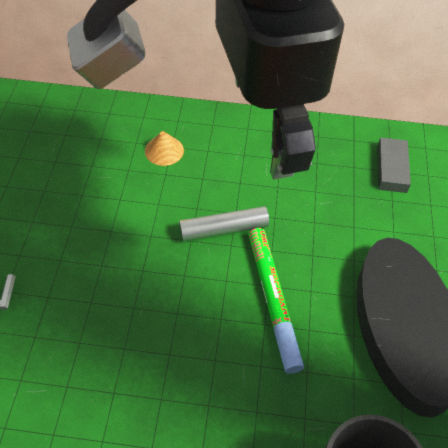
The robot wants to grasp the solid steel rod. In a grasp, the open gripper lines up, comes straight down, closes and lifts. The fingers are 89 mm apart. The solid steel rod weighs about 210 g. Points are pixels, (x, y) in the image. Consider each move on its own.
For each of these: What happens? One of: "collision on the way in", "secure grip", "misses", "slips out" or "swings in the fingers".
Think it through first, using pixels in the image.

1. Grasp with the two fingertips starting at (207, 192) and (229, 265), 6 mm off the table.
Way in: clear.
The fingers overlap it by 14 mm from their tips.
Width at the pads: 20 mm
Once gripped, the pads press on it head-on.
Weight: about 210 g
Center of mass: (224, 223), 6 mm horizontally from the middle of where it's gripped
The pads can hold that.
Answer: secure grip

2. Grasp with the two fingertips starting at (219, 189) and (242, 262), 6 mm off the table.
Way in: clear.
The fingers overlap it by 14 mm from their tips.
Width at the pads: 20 mm
Once gripped, the pads press on it head-on.
Weight: about 210 g
Center of mass: (224, 223), 6 mm horizontally from the middle of where it's gripped
The pads can hold that.
Answer: secure grip
